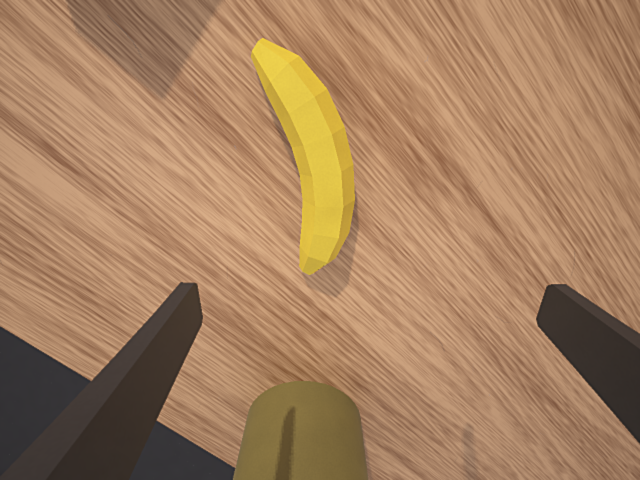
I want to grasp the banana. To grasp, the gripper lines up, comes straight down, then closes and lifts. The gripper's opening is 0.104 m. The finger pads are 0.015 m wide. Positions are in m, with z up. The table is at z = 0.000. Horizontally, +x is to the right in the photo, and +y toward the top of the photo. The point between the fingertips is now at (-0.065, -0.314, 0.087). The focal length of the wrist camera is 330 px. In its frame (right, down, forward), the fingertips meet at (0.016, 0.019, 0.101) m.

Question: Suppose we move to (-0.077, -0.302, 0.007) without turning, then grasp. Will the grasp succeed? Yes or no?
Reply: Yes

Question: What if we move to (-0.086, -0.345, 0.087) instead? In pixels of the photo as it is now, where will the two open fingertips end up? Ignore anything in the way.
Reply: (152, 378) and (455, 379)
